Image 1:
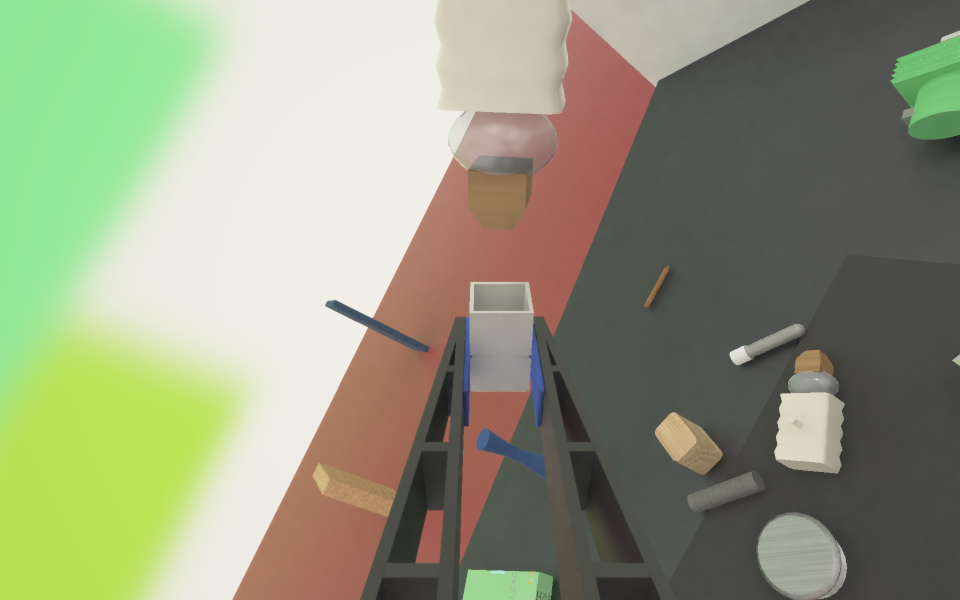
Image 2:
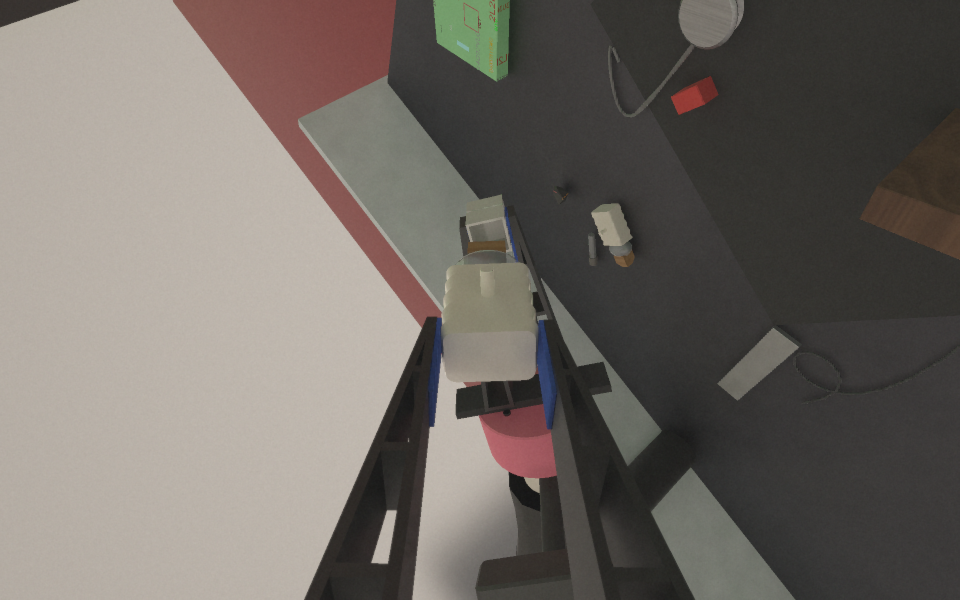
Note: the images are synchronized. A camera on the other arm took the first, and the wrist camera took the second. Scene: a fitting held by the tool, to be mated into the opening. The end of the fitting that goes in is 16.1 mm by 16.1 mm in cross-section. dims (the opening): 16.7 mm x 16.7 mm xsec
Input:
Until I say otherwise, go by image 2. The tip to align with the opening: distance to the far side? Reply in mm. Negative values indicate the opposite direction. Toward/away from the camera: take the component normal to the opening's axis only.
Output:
+4.5
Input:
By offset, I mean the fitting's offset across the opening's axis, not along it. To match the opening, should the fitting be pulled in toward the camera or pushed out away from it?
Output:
Pushed out
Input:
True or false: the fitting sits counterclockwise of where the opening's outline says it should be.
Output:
False.
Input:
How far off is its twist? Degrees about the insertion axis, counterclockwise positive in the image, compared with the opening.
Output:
-11
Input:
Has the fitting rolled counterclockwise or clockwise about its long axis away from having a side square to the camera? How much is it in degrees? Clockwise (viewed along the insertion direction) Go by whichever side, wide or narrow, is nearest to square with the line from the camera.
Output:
1° counterclockwise
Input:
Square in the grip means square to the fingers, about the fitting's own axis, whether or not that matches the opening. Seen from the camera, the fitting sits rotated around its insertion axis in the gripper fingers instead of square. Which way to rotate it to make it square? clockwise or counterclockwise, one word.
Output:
clockwise
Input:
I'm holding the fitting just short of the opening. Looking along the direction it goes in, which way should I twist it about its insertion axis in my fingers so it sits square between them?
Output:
Clockwise
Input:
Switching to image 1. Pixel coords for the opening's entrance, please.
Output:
(500, 296)
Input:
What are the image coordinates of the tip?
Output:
(500, 223)
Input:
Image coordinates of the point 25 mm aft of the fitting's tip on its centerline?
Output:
(502, 137)
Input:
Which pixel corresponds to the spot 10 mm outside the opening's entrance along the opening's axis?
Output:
(501, 268)
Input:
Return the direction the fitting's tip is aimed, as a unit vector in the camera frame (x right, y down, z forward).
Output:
[0.00, 0.86, 0.51]
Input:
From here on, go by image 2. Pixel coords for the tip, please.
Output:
(486, 250)
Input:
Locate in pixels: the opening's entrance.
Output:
(489, 238)
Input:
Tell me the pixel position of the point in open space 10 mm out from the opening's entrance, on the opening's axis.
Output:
(489, 247)
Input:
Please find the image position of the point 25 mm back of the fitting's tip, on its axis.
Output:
(487, 277)
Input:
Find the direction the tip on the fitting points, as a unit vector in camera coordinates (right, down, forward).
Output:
[0.00, -0.52, 0.85]
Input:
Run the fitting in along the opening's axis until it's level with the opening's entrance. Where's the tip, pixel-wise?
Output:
(486, 230)
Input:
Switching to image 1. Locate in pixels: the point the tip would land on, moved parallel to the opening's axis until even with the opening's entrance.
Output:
(499, 289)
